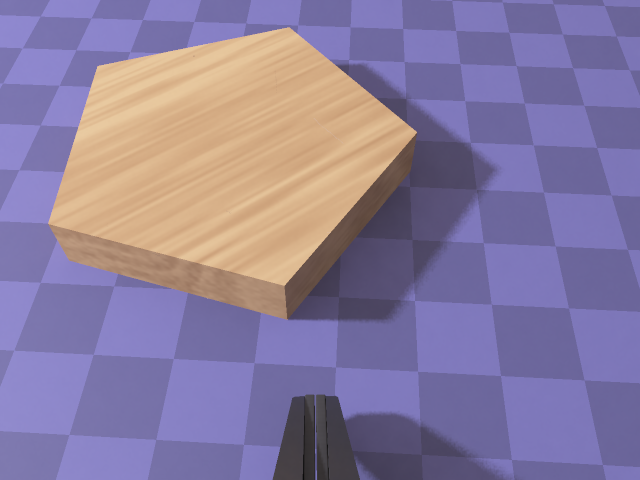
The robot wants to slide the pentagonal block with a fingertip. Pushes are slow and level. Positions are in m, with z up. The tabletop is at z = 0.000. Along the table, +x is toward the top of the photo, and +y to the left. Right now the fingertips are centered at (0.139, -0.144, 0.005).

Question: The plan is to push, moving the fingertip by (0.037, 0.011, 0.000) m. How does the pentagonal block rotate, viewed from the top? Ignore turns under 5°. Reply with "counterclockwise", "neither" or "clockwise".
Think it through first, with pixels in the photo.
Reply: The push goes from (315, 406) to (261, 235).
In the photo, it goes mostly up.
The center of mass is at (232, 154).
The push's line passes through the center of mass.
Pushing up, through the center of mass, slides it with almost no turn.
Answer: neither
